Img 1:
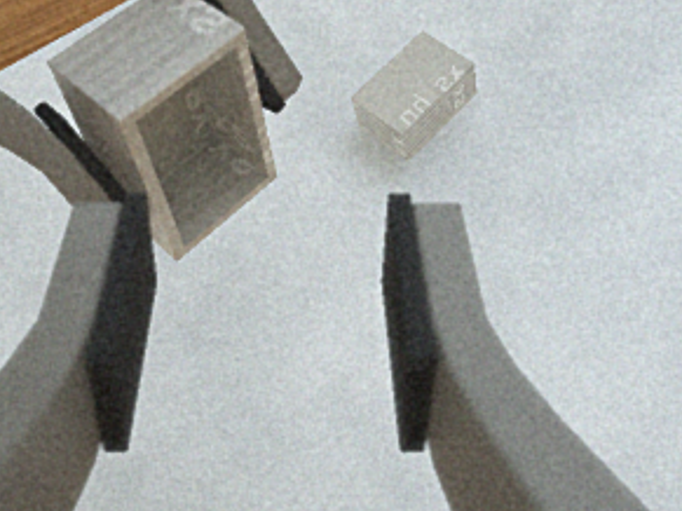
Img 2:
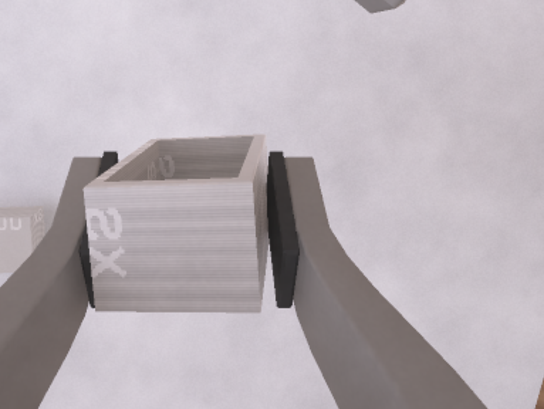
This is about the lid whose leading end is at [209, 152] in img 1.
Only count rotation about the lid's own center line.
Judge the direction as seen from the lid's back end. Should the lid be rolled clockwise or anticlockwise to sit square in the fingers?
Clockwise
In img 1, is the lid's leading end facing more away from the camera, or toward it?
Toward
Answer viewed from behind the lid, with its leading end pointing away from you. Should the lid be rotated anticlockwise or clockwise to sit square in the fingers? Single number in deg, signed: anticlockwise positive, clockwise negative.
-9
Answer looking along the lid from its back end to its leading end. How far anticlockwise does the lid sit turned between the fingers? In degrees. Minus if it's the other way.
+9
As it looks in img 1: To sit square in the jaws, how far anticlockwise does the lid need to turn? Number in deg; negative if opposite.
+9
